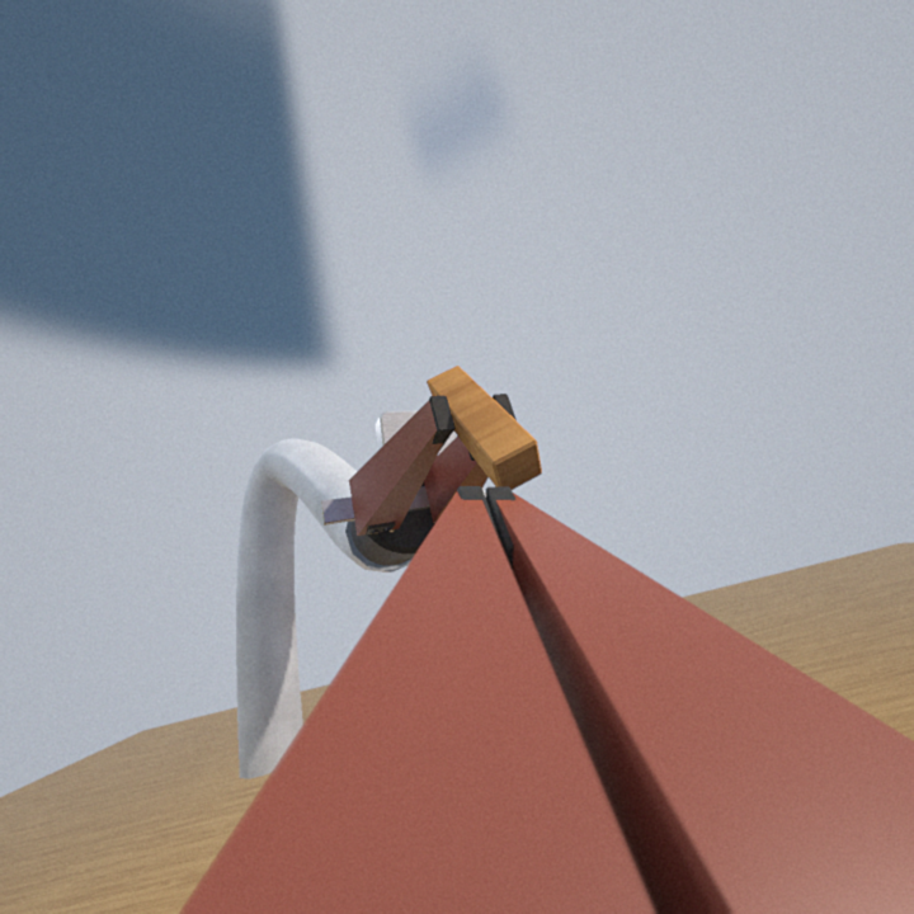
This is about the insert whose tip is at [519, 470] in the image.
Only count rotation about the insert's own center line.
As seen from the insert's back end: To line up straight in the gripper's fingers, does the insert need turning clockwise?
no
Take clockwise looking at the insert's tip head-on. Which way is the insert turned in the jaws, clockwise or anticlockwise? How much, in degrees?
anticlockwise, 27°
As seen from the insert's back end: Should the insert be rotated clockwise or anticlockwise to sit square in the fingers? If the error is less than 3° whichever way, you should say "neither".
anticlockwise
